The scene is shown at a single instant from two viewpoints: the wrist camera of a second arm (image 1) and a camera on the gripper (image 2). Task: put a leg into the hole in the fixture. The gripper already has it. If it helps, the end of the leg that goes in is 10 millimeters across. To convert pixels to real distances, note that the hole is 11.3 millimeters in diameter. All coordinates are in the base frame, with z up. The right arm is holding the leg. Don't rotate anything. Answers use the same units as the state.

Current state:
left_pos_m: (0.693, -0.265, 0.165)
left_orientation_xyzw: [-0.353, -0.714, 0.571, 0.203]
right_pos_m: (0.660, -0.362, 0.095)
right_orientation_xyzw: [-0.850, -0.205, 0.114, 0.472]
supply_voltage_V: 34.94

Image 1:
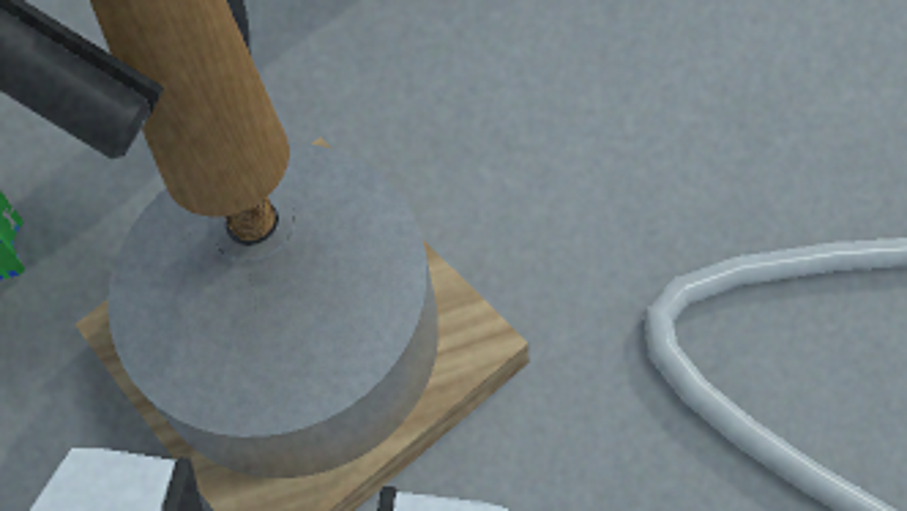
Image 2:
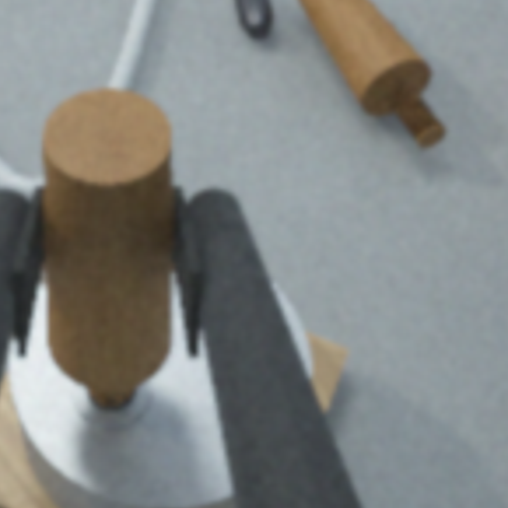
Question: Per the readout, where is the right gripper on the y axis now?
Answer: -0.362
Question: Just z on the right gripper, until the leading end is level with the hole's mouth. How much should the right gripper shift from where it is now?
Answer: (0.000, 0.000, 0.000)
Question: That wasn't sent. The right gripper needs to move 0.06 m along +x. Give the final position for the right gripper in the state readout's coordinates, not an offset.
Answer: (0.720, -0.362, 0.095)
